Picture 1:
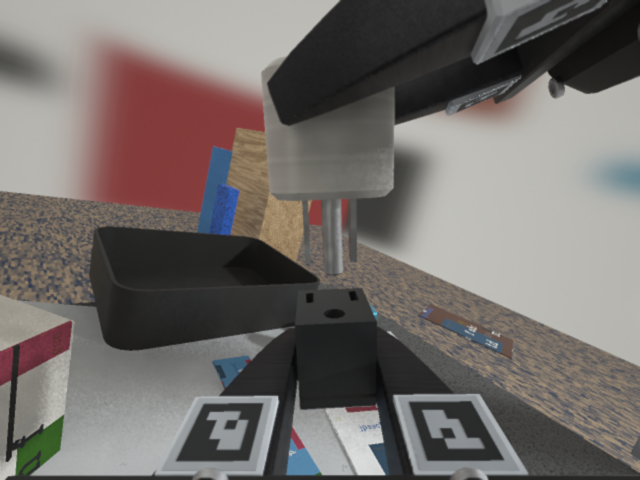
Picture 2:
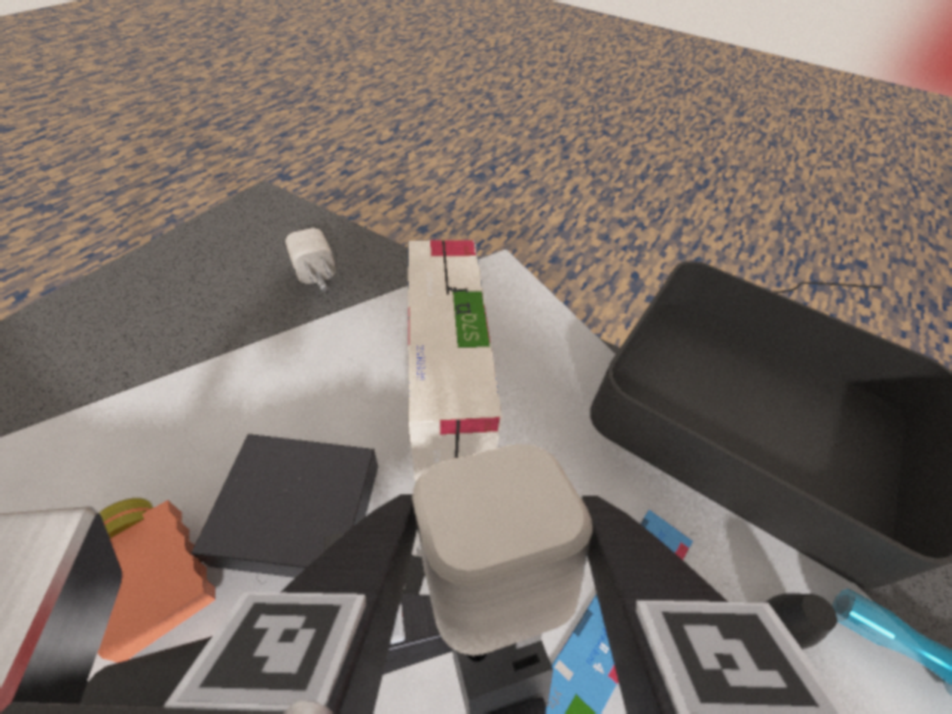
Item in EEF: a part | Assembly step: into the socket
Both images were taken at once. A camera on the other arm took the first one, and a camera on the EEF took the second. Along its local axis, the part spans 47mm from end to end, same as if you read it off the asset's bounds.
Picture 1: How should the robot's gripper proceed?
It's lined up and straight, so push it straight in.

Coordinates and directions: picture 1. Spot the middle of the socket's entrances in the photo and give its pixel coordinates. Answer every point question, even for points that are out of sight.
(332, 304)

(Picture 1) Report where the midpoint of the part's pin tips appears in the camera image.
(331, 266)

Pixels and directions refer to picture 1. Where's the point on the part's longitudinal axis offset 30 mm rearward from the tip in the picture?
(328, 149)

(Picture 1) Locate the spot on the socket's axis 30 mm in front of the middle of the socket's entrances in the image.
(329, 193)

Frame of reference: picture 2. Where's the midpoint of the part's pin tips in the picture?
(498, 622)

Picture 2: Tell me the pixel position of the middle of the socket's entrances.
(498, 643)

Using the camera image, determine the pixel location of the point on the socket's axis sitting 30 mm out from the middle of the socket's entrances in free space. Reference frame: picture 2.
(498, 579)

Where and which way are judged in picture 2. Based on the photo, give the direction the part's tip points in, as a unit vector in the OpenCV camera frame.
[0.03, 0.82, 0.57]

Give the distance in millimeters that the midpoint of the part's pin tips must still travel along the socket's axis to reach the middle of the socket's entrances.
11 mm

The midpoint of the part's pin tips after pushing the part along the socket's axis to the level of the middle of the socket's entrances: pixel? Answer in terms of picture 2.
(498, 643)

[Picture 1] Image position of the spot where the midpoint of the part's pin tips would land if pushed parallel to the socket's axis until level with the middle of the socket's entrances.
(332, 303)
